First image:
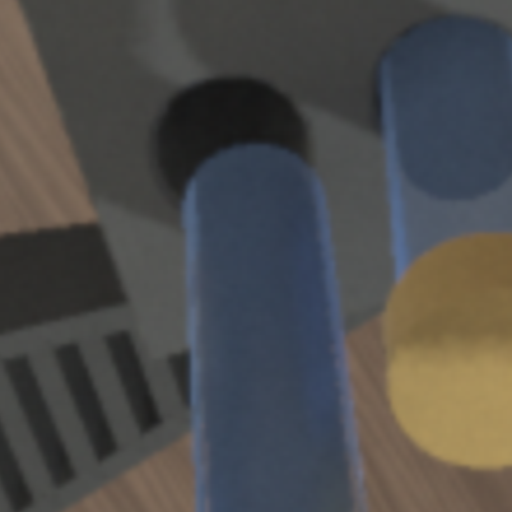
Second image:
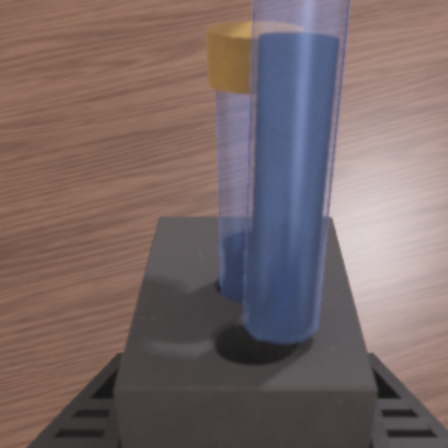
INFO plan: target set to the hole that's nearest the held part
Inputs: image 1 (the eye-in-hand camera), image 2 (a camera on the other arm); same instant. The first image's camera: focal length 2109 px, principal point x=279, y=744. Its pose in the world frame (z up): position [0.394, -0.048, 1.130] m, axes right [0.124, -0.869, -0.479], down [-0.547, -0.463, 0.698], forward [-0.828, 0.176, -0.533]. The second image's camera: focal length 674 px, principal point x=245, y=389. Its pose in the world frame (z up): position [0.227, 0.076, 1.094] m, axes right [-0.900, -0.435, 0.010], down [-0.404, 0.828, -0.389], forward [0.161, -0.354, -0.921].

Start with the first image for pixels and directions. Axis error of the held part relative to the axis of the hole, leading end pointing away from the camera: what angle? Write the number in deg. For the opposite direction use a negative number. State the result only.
-1

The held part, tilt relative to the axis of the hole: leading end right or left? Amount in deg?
3 degrees left

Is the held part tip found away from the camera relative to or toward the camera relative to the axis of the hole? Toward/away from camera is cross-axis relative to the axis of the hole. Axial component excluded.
Away

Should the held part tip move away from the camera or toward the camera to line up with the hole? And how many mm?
4.5 mm toward
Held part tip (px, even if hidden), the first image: x=254, y=204
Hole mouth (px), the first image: x=232, y=152
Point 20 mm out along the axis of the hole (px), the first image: x=229, y=255
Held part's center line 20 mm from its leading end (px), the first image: x=264, y=312
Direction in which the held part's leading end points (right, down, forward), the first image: [-0.05, -0.70, 0.71]
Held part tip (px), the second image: x=280, y=327
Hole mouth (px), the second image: x=254, y=340
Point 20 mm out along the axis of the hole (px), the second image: x=255, y=243
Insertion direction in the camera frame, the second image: [0.00, 0.80, 0.60]
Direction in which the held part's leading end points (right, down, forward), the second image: [-0.03, 0.82, 0.57]
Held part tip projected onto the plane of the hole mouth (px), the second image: x=279, y=337
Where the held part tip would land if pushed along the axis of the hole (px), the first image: x=254, y=193

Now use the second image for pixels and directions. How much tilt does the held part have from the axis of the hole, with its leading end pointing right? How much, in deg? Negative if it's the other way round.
-2

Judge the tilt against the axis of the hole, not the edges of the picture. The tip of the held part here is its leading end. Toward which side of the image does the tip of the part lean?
Left
